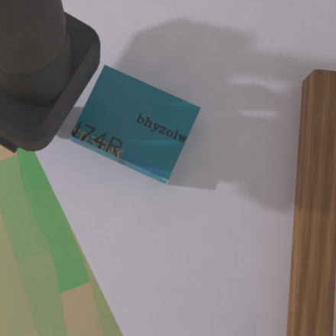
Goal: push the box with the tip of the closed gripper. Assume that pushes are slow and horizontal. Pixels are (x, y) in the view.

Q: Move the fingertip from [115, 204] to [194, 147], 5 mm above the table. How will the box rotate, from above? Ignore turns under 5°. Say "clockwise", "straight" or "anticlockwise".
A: anticlockwise
